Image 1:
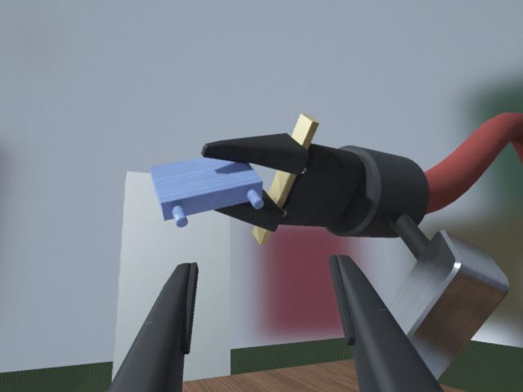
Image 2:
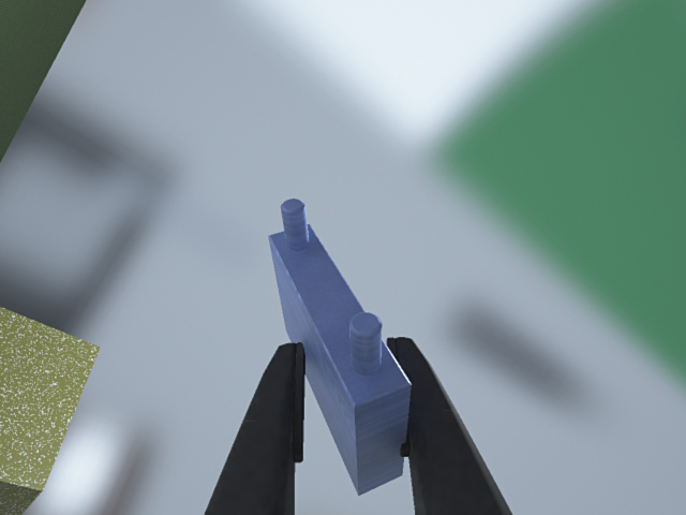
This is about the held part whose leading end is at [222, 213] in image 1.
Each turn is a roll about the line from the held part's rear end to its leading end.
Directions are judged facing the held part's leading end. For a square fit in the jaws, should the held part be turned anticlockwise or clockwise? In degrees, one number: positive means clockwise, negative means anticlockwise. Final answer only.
+21
